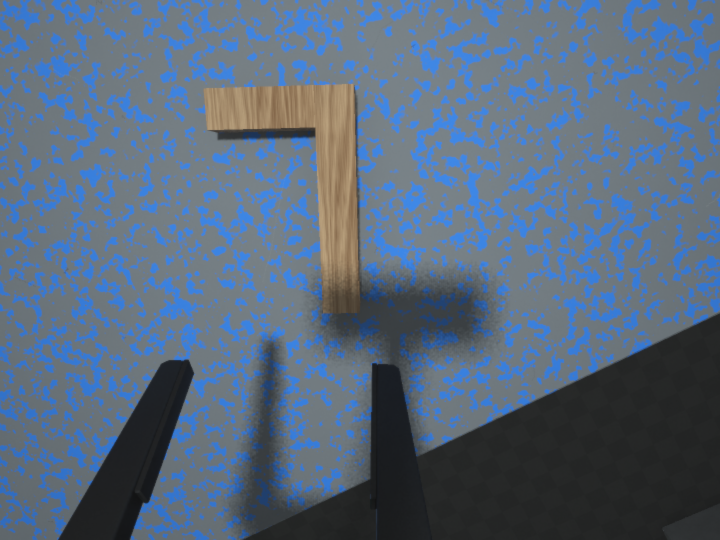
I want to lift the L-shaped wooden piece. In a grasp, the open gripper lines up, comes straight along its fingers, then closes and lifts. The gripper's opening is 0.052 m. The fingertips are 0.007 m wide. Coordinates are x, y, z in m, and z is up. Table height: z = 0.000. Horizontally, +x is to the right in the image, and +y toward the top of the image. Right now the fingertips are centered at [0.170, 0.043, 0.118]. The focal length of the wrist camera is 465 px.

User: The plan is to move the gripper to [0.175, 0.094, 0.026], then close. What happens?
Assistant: The fingers miss it, and close on air.
